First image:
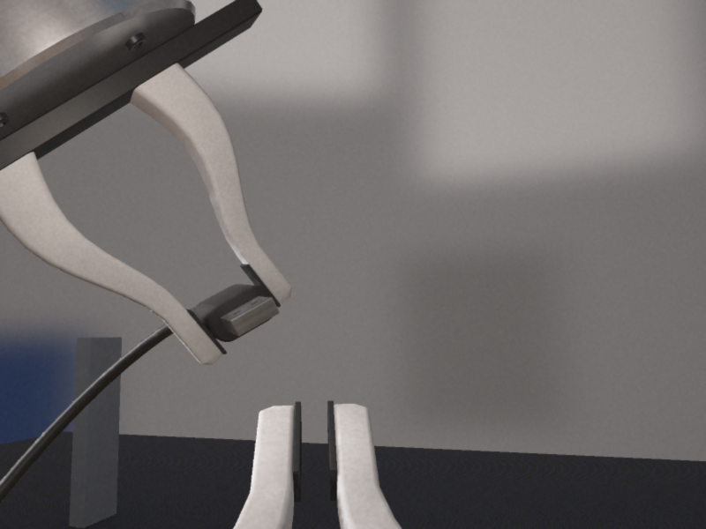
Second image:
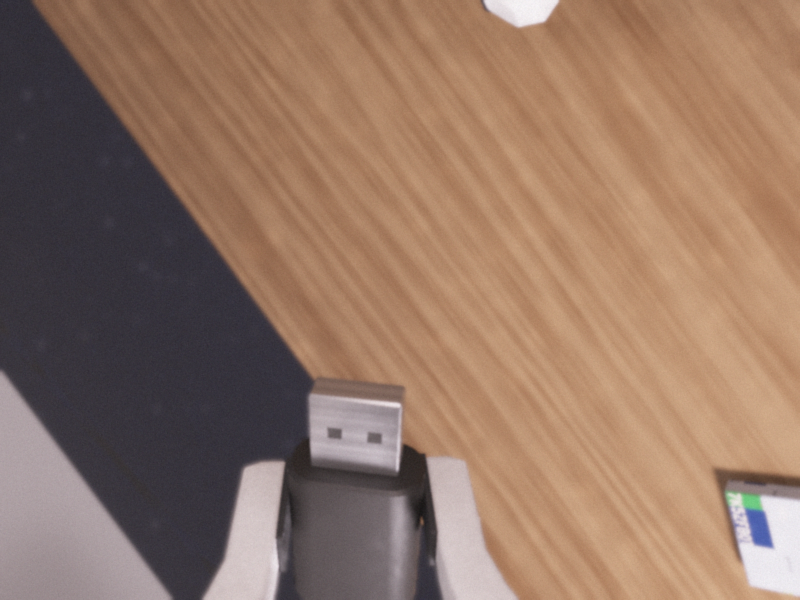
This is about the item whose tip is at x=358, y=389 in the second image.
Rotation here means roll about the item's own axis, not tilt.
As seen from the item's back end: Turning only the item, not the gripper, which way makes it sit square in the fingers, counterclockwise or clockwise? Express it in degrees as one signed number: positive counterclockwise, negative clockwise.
-11.3

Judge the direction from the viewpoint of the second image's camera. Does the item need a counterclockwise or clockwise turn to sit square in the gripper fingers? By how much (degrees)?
counterclockwise, 11.3 deg

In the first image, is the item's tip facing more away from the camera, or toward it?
toward
